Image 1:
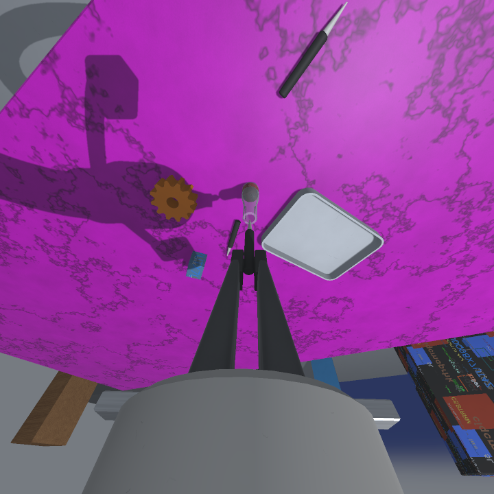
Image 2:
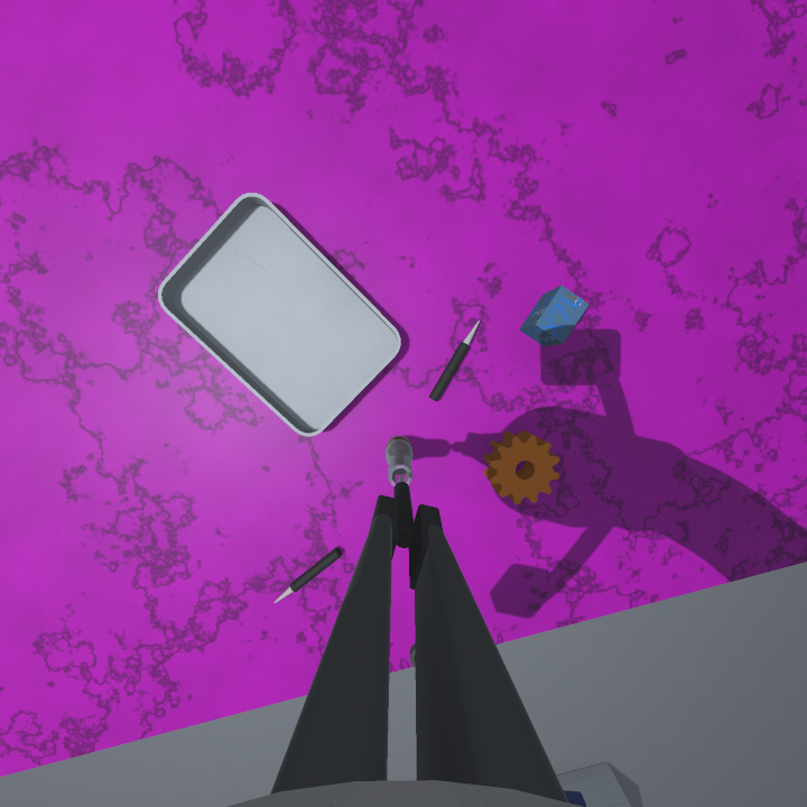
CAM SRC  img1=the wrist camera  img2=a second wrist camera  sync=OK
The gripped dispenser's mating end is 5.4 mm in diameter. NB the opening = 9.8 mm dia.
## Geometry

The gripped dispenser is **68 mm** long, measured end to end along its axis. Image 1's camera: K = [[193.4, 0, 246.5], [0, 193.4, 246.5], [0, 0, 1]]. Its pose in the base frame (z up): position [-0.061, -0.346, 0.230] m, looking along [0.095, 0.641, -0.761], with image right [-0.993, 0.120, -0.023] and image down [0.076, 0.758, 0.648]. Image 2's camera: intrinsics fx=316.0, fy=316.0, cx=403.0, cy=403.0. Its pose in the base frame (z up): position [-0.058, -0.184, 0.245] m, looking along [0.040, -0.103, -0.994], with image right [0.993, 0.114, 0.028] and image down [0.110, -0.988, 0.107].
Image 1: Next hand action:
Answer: It's lined up and straight, so slide it straight in.
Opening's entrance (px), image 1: x=249, y=218
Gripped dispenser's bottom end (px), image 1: x=249, y=220
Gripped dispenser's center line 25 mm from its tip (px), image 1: x=249, y=235
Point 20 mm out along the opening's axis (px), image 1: x=249, y=230
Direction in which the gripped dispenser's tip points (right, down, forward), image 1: [0.02, -0.65, 0.76]
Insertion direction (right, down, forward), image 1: [0.02, -0.65, 0.76]
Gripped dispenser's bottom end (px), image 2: x=400, y=475
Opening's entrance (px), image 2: x=400, y=476
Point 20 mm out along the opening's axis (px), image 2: x=401, y=489
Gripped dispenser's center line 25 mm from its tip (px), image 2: x=401, y=492
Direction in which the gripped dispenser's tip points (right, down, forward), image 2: [-0.03, -0.11, 0.99]
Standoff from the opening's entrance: 1.3 mm
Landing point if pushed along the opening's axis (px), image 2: x=400, y=475
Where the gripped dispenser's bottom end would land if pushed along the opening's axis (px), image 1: x=249, y=219

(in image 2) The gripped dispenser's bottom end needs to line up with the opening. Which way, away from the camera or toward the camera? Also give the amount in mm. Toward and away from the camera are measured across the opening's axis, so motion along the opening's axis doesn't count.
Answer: Away, 1.0 mm
